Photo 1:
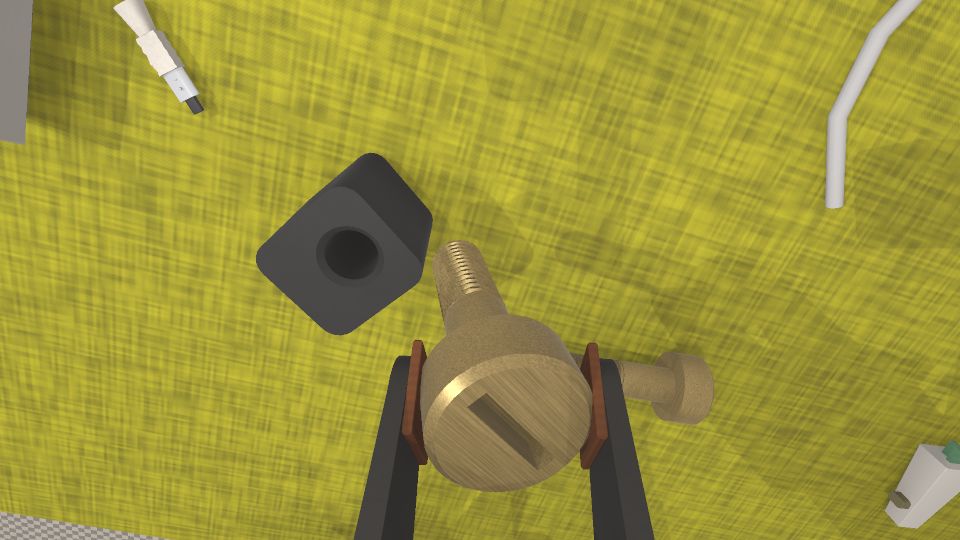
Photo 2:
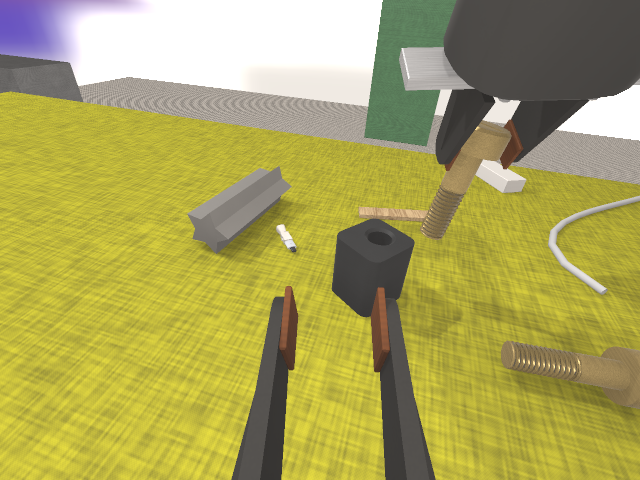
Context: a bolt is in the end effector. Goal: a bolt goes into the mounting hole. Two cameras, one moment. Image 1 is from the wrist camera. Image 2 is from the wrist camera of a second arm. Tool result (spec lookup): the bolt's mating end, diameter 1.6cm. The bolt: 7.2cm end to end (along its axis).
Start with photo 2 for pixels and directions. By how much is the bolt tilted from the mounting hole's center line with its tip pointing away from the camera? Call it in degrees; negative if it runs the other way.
-3
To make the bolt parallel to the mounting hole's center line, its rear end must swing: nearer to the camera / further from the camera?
nearer
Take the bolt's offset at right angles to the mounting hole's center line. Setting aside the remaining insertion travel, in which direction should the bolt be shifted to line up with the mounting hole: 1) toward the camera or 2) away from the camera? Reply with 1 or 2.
1
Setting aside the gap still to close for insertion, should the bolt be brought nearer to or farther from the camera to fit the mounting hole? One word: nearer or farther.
nearer
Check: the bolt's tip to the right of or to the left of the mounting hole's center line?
right
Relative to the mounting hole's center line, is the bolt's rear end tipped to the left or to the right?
right
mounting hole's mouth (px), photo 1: (350, 257)
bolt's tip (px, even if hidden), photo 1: (457, 263)
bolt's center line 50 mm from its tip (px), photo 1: (488, 358)
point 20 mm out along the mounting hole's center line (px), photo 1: (333, 287)
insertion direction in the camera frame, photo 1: [-0.03, -0.43, 0.90]
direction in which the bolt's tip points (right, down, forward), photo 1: [-0.18, -0.42, 0.89]
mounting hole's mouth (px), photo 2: (380, 236)
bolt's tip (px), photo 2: (430, 233)
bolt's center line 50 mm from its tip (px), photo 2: (465, 163)
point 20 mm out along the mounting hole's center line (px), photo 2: (385, 210)
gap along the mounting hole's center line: 4.0 mm
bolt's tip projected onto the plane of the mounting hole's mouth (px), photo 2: (429, 238)
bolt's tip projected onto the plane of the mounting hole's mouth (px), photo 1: (457, 258)
